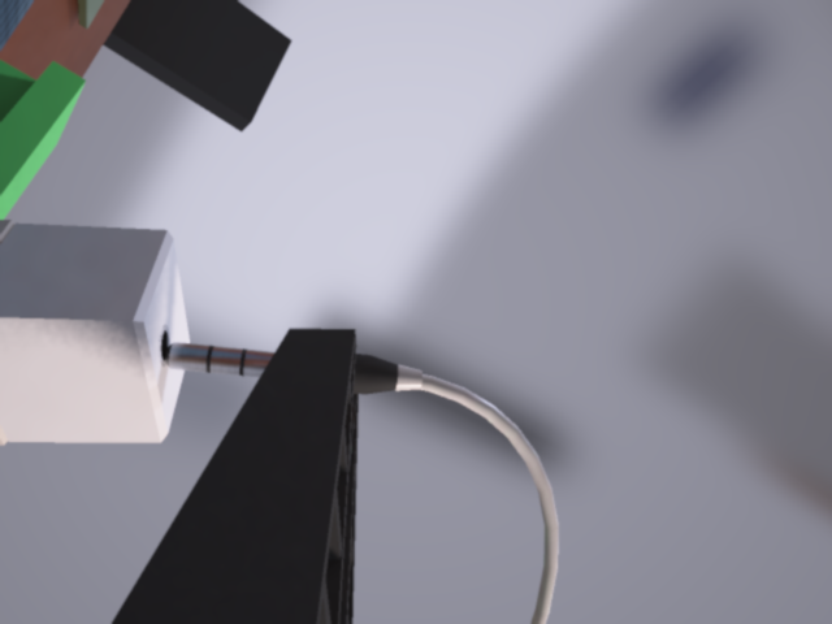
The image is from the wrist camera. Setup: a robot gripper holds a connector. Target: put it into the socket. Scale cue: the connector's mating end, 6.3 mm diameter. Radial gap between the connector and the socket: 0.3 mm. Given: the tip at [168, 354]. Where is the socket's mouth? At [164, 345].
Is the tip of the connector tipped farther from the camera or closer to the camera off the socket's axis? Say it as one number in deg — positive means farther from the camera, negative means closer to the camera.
-1
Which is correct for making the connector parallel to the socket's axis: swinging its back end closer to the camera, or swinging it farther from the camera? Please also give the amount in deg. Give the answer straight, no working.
Closer, 1 deg
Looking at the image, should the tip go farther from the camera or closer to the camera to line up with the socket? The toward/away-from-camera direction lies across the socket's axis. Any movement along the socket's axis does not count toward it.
Closer
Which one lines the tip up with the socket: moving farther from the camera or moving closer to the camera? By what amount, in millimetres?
Closer, 2.6 mm
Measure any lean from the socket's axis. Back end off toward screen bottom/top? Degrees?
Toward screen bottom, 5°
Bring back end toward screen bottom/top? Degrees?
Toward screen top, 5°
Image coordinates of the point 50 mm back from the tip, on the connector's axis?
[383, 376]
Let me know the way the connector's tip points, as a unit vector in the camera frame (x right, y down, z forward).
[-0.98, -0.11, -0.14]
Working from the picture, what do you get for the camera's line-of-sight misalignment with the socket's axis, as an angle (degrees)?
76 deg
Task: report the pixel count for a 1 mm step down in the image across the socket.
4.4
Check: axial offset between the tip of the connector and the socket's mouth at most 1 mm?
Yes
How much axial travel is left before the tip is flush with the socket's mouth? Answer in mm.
0.3 mm
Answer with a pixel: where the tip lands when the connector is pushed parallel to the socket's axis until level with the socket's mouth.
[166, 354]
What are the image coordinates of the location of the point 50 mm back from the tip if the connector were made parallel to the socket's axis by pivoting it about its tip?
[384, 359]
